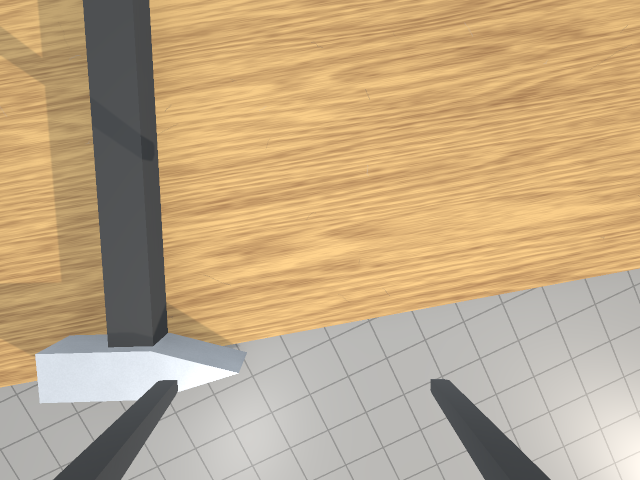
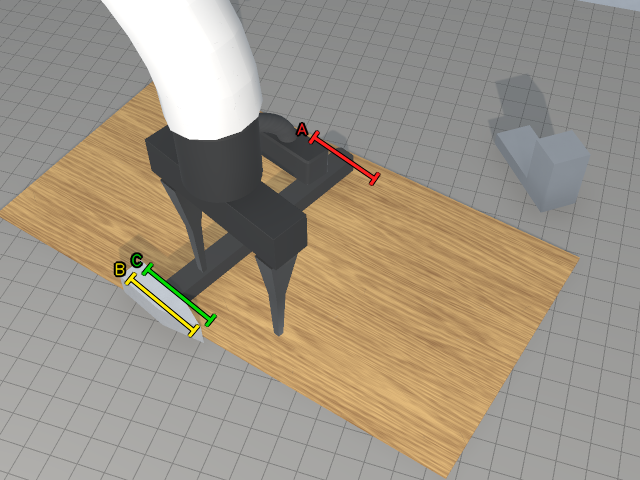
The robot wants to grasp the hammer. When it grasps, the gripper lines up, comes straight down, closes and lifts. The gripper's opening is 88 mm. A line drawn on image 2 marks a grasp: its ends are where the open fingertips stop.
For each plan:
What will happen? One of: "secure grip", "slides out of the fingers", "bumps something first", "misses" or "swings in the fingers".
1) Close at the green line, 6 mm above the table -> secure grip
